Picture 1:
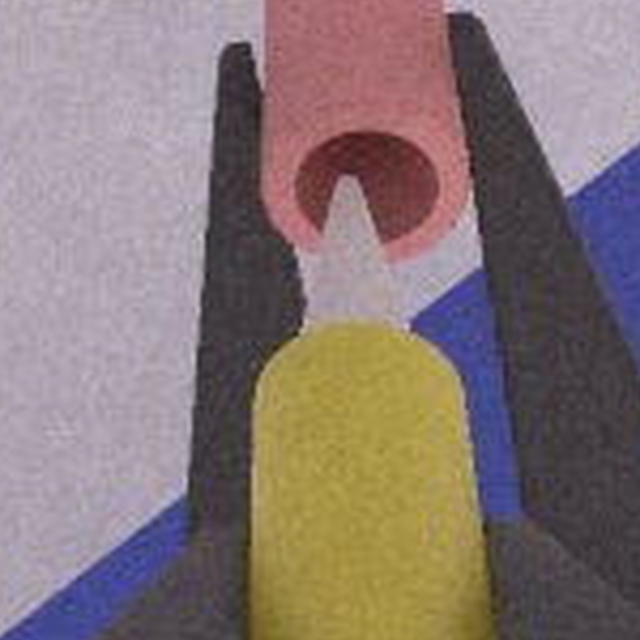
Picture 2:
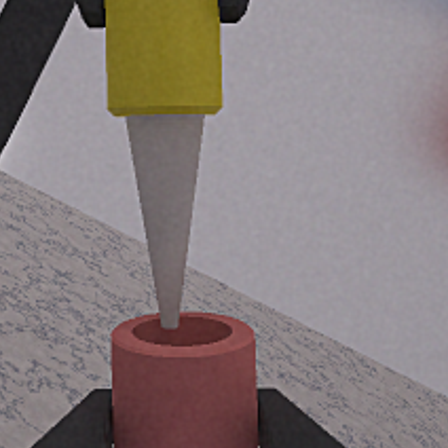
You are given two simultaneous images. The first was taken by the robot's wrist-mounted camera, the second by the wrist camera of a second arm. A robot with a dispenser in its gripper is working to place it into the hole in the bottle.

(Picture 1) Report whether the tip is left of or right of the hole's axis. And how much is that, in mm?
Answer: left, 1.7 mm
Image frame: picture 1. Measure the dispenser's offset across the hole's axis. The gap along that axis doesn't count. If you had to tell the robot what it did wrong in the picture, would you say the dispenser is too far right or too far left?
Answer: I'd say it's too far left.
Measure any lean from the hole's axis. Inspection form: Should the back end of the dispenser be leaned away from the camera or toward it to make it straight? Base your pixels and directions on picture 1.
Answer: The back end should be leaned 4° away from the camera.
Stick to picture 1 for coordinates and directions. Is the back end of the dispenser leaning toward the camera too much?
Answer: Yes
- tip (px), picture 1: (347, 185)
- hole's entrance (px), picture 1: (366, 189)
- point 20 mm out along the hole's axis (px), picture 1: (377, 351)
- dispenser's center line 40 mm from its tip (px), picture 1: (365, 524)
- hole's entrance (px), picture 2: (182, 330)
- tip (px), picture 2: (169, 326)
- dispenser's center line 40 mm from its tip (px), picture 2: (162, 22)
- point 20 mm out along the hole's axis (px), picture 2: (177, 174)
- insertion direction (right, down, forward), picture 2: [0.03, 1.00, -0.03]
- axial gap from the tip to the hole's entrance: 0.2 mm
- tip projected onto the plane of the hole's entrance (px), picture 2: (169, 328)
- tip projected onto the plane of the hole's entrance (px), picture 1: (347, 184)
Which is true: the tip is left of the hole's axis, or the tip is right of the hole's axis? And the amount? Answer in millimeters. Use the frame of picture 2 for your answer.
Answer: left, 1.6 mm
